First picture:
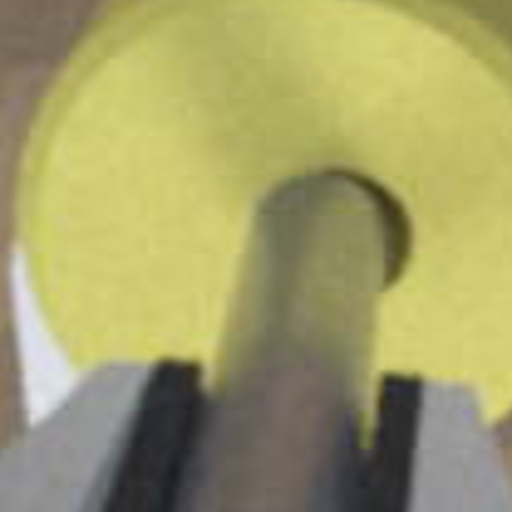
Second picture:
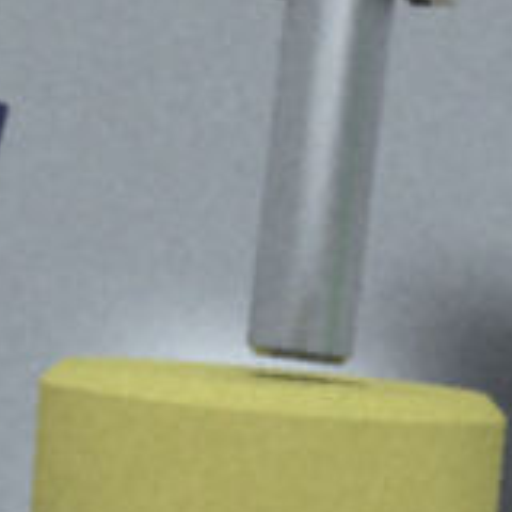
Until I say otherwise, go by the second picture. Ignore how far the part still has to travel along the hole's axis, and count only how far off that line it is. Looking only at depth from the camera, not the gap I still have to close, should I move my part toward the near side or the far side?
Toward the near side.
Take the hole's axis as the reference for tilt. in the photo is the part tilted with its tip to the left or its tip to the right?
left
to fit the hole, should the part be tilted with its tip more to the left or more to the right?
right
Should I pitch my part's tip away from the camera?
Yes.
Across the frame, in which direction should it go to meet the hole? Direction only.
right
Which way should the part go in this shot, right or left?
It should go right.
